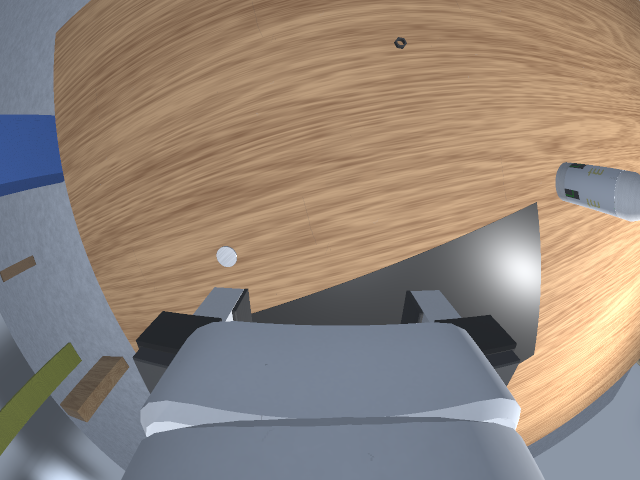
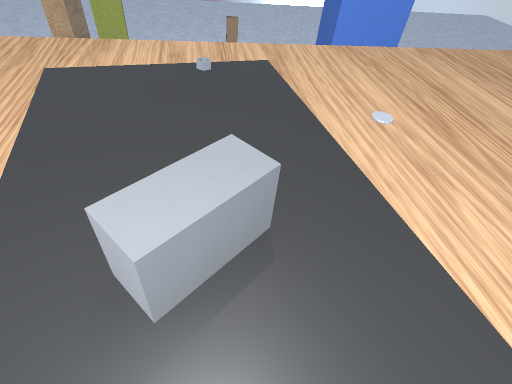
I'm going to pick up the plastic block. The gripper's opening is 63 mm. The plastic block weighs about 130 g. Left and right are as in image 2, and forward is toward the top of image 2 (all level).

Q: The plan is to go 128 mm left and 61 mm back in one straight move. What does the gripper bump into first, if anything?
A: Nothing
